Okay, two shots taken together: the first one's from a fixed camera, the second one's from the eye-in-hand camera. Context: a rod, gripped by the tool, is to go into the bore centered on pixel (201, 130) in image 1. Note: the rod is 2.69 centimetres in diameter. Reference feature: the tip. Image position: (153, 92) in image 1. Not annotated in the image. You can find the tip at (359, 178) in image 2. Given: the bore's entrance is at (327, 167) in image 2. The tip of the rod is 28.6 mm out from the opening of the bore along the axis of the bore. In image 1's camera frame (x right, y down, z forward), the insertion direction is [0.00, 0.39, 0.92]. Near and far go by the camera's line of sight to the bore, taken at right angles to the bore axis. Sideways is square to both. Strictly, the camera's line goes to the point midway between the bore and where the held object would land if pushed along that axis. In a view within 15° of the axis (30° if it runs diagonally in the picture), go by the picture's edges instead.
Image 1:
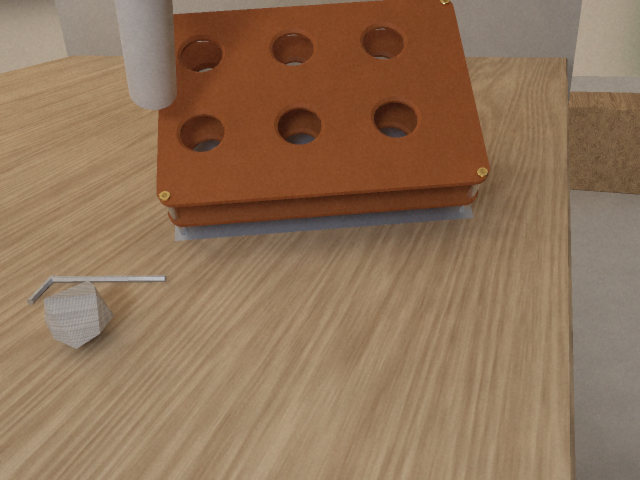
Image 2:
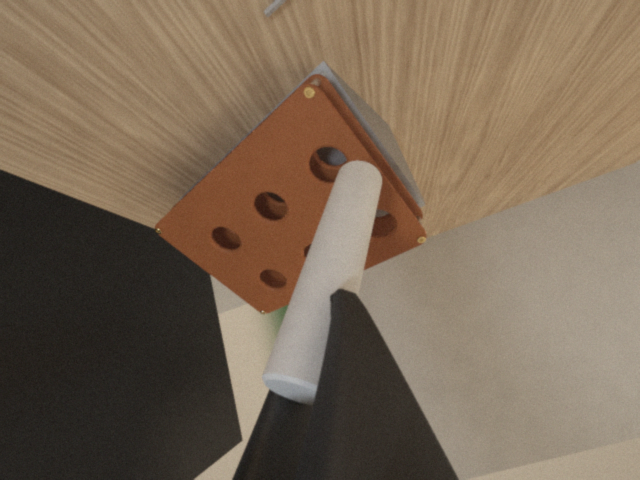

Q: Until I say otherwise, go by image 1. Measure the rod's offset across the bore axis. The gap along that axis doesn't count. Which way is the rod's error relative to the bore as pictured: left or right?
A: Left
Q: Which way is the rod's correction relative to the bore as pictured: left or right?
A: Right
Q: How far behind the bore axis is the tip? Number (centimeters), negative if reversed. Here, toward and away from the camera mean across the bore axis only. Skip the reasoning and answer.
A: 1.56
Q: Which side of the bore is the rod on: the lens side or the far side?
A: the far side
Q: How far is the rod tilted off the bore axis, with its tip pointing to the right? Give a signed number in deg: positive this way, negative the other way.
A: -11
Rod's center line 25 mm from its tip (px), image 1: (150, 62)
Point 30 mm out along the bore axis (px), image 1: (192, 101)
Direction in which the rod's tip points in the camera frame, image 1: [-0.18, 0.45, 0.88]
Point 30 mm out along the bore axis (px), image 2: (321, 188)
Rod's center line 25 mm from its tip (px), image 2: (351, 206)
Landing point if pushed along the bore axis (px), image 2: (362, 158)
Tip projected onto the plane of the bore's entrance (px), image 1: (165, 121)
